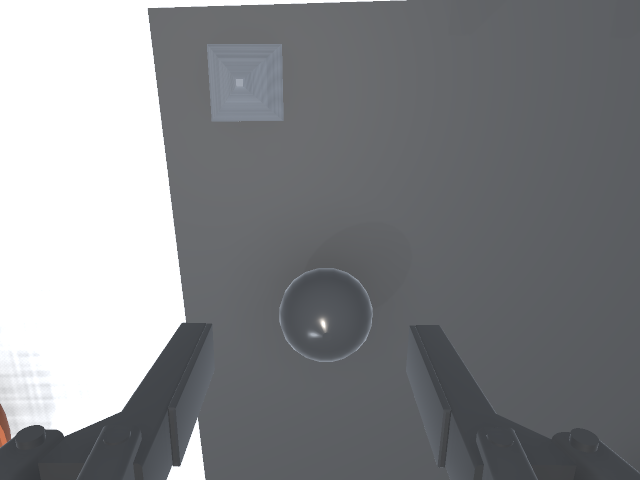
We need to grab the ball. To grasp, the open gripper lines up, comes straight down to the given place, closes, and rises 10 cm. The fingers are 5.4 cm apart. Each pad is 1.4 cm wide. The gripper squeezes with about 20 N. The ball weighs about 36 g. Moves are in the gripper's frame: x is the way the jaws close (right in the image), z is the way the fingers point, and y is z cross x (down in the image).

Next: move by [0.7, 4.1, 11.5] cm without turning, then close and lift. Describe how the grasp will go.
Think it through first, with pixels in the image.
Open fingertips: [273, 305] and [375, 306]
Their height above the table: 1.9 cm
Way in: clear.
The fingers overlap it by 3.0 cm from their tips.
Width at the pads: 4.7 cm
Once gripped, the pads press on it head-on.
Weight: about 36 g
Center of mass: [325, 314], 0.2 cm horizontally from the middle of where it's gripped
The pads can hold that.
Answer: It's held firmly, and lifts cleanly.
